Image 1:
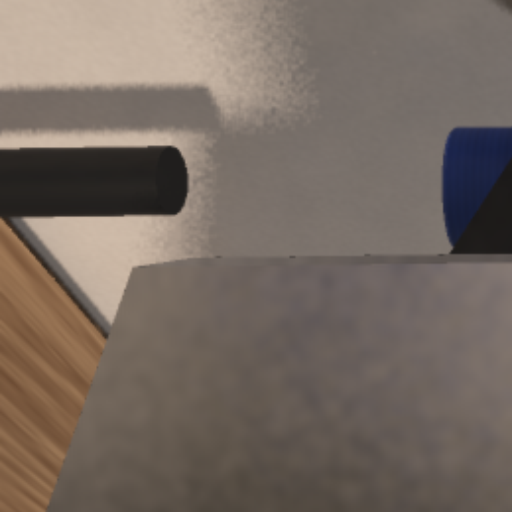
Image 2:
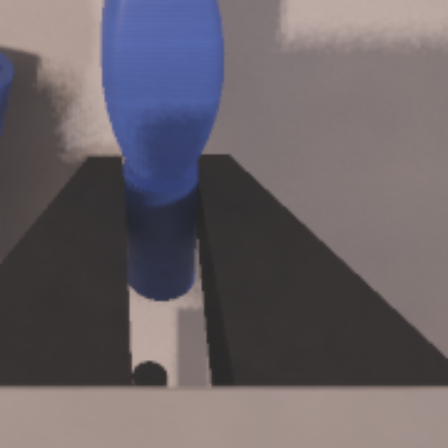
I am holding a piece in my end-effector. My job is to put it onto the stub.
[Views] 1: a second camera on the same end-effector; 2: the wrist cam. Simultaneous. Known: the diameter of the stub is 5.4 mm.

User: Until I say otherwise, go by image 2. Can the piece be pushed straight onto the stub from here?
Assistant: No. Move the piece 1.5 mm left. Then guide it straight on.
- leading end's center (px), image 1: [453, 189]
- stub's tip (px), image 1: [172, 180]
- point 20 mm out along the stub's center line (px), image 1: [430, 176]
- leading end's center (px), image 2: [160, 275]
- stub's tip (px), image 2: [149, 376]
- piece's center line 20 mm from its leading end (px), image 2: [160, 165]
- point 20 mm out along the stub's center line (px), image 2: [149, 282]
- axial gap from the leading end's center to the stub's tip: 21.5 mm
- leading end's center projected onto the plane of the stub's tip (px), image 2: [160, 376]
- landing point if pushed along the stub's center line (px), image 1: [179, 193]
